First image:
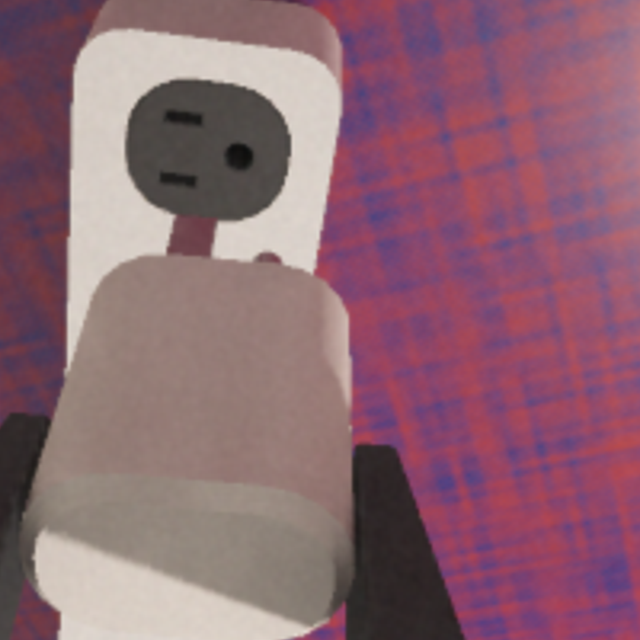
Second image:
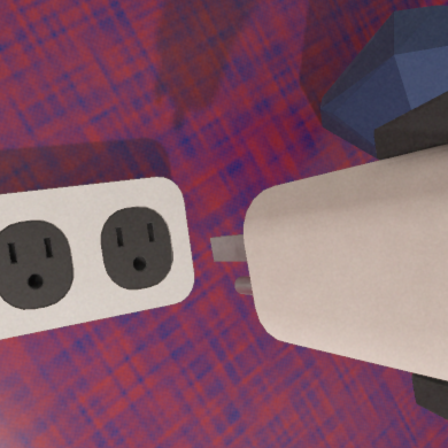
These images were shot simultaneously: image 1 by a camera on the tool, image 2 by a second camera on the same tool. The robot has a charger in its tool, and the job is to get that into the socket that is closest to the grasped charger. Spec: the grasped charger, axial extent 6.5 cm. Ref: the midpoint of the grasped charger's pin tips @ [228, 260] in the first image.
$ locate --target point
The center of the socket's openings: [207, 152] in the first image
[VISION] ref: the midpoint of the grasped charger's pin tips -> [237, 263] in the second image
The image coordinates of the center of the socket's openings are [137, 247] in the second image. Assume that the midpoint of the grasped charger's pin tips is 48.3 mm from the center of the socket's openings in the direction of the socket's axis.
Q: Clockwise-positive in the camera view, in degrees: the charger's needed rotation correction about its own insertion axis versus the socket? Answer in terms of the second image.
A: 2.7°
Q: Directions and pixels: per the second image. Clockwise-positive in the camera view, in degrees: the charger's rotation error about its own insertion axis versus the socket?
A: -2.7°
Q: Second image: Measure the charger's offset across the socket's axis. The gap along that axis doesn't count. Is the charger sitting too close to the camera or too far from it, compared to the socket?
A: Too far
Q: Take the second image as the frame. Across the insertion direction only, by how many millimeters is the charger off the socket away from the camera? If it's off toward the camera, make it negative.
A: +7.5 mm
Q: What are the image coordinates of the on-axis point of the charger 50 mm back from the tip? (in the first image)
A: [197, 480]
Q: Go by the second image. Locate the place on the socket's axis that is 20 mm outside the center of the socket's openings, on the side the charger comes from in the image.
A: [162, 245]
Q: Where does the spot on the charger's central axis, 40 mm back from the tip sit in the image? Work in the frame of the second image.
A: [381, 263]
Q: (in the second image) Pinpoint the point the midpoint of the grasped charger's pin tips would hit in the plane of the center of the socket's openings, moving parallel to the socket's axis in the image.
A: [156, 263]
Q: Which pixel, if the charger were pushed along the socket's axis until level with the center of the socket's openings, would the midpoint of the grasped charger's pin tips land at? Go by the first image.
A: [248, 124]
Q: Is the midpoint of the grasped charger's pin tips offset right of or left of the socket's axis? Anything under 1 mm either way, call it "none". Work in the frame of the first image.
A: right
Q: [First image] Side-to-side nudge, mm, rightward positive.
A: -6.6 mm
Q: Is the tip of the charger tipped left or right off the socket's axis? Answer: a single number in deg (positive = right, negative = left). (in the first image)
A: -0.2
